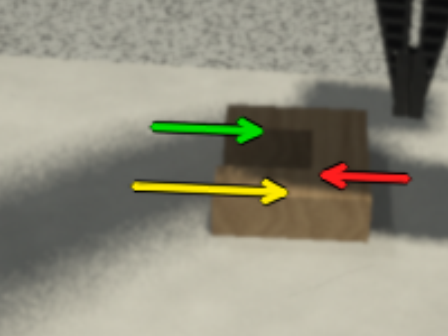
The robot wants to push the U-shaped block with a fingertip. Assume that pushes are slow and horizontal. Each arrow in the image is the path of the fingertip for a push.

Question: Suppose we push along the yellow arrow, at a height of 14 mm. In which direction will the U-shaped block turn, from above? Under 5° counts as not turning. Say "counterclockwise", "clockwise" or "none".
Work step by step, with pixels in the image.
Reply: The push goes from (135, 186) to (282, 192).
In the image, it goes mostly right.
The center of mass is at (304, 169). Projected to the push's height, it's at (304, 160).
The push's line passes below the center of mass.
Pushing right, below the center of mass, turns it counterclockwise.
Answer: counterclockwise
